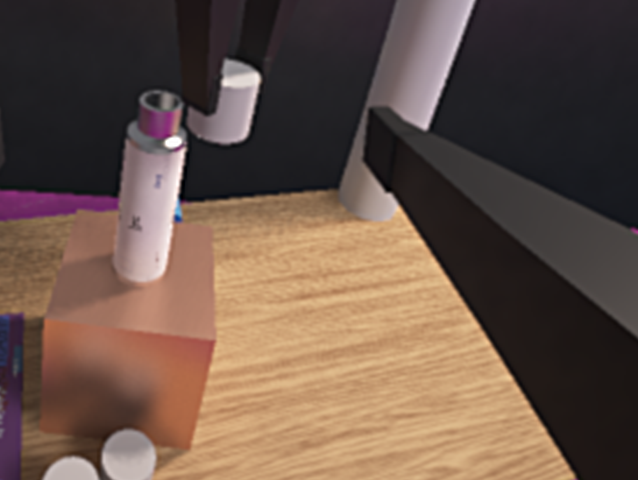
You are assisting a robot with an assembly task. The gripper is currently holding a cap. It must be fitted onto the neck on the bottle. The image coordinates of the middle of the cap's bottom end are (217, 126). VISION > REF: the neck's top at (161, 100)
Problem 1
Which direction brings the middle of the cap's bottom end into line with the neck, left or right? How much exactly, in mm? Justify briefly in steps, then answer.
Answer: Lower end at (217, 126), neck at (161, 100)
Gap along the axis ≈ 2.9 mm
Pushed straight on, it lands at (216, 132)
Its miss has a component of 59.1 px right
Scale that way ≈ 2.15 px/mm
Offset = 59.1 / 2.15 = 27.5 mm
Answer: left, 27.5 mm
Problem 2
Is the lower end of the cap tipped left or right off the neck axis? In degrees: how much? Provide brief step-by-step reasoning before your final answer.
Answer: Lower end at (217, 126)
20 mm back along its center line: (225, 86)
If it were straight, that would be at (225, 86)
The difference has a component of 0.0 px left
At about 2.33 px/mm, that's 0.0 / 2.33 = 0.0 mm
Its rear end leans asin(0.0 / 20) = 0° that way
Answer: 0°
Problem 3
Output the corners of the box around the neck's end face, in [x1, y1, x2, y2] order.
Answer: [141, 91, 181, 110]
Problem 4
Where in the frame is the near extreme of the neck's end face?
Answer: (159, 110)
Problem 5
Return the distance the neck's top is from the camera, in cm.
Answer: 27.4 cm
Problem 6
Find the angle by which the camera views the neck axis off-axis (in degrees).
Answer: 62°
